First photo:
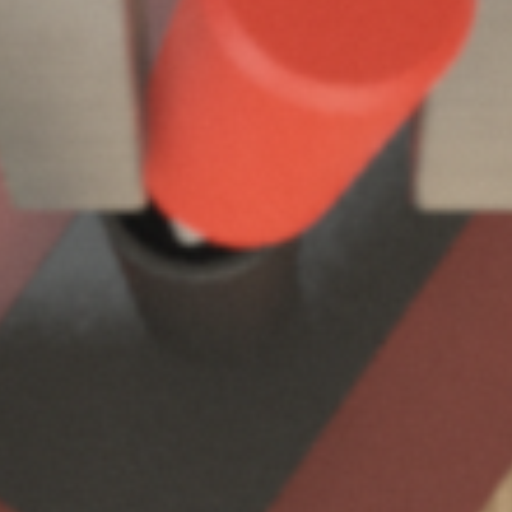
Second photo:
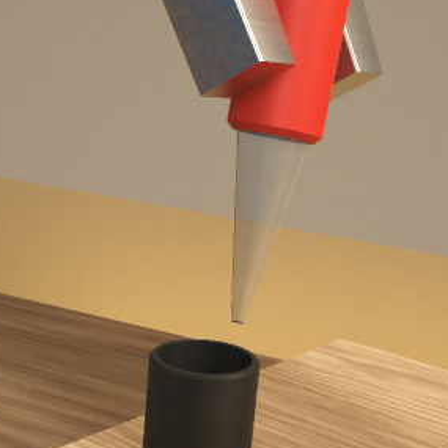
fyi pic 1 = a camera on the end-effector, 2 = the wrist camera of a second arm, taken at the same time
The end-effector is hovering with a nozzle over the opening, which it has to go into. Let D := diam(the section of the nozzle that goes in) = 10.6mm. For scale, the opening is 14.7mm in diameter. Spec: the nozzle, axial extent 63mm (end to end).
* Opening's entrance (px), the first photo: (196, 176)
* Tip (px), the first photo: (189, 228)
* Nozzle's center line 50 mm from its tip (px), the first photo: (299, 44)
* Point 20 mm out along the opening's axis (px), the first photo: (185, 115)
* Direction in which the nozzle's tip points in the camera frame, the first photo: [-0.16, -0.01, 0.99]
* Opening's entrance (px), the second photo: (205, 356)
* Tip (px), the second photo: (237, 322)
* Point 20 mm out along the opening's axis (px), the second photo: (216, 230)
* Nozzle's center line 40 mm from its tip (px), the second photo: (289, 50)
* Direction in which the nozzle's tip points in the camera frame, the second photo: [-0.19, 0.98, 0.11]
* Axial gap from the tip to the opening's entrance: 7.2 mm
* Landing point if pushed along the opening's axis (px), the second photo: (233, 367)
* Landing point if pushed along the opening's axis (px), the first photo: (193, 246)
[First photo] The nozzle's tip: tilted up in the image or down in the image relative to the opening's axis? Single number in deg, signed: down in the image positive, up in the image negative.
0
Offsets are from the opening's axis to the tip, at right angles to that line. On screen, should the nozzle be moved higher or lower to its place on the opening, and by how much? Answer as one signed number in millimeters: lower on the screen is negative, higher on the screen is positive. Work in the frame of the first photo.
+5.8 mm
